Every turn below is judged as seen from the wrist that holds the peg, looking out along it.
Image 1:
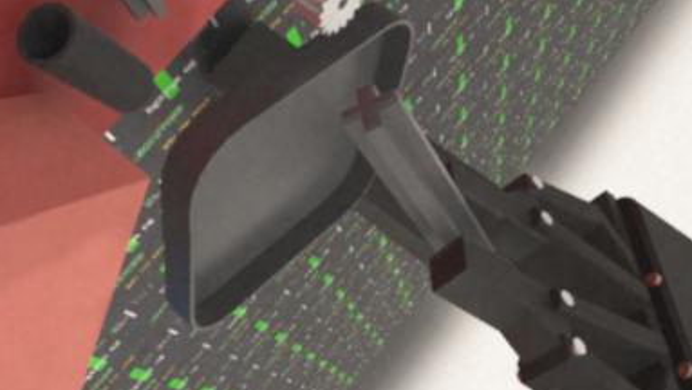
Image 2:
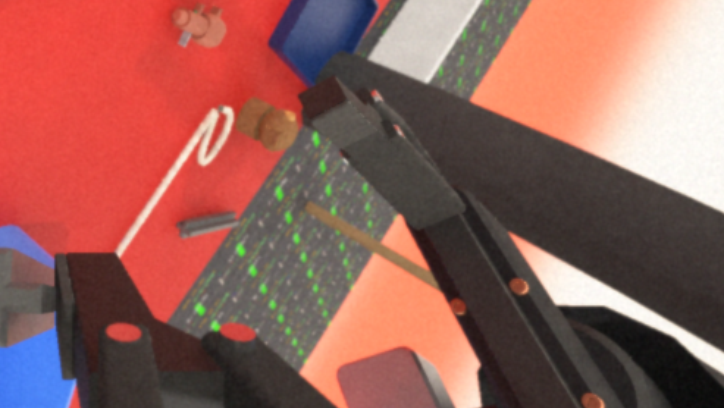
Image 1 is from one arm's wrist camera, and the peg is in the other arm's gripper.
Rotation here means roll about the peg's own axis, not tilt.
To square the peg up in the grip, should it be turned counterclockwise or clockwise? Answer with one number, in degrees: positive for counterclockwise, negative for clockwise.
4
